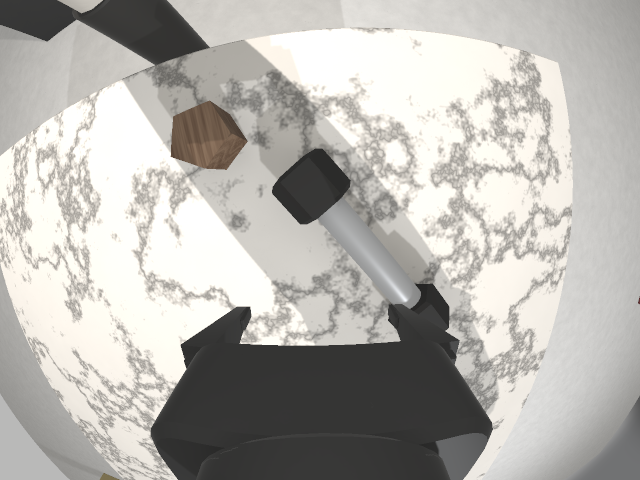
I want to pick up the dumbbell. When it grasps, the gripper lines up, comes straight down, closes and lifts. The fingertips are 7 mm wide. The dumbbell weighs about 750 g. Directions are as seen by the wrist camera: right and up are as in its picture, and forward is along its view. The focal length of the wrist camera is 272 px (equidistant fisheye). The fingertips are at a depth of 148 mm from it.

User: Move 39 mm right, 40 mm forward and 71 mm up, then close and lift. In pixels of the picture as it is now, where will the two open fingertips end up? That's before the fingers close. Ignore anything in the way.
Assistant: (319, 195) and (425, 196)

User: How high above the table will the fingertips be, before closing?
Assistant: 23 mm

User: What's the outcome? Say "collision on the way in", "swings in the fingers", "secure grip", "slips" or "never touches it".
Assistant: collision on the way in

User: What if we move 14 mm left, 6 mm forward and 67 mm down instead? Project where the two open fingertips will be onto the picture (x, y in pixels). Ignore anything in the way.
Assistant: (239, 401) and (357, 402)

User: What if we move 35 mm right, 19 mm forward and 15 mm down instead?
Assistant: (313, 327) and (429, 320)

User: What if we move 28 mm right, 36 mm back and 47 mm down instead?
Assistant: (297, 420) and (448, 405)

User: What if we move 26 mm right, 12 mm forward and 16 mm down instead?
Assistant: (299, 332) and (421, 326)

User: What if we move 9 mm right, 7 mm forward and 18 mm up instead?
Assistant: (268, 278) and (400, 275)

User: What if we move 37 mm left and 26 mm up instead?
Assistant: (190, 265) and (322, 265)

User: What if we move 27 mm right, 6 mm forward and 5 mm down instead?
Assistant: (298, 318) and (426, 312)

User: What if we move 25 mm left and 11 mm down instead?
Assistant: (212, 325) and (344, 328)
